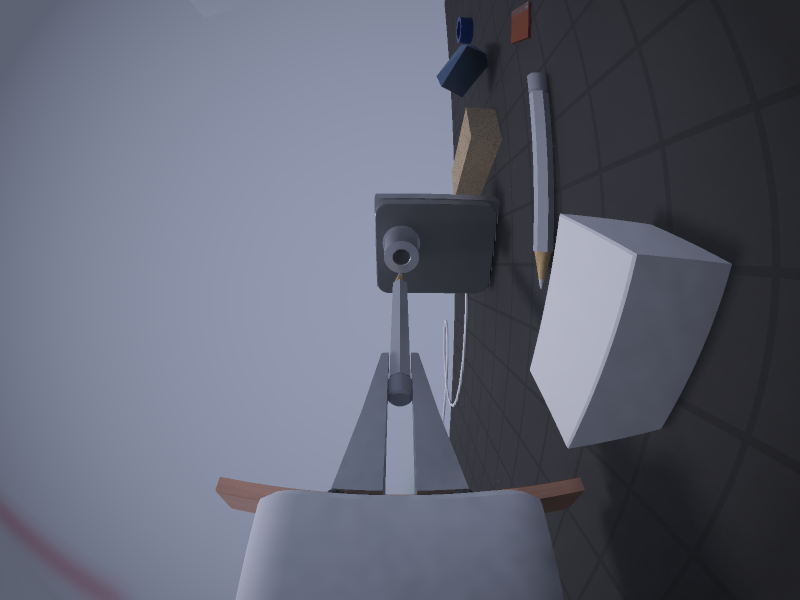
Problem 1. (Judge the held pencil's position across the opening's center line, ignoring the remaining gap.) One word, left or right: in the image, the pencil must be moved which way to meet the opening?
right

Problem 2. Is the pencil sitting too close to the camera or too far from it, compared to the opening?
Too far

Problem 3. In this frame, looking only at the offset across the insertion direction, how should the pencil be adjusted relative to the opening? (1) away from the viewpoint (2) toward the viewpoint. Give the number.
2

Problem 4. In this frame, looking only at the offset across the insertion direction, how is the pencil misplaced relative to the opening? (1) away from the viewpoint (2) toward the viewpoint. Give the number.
1
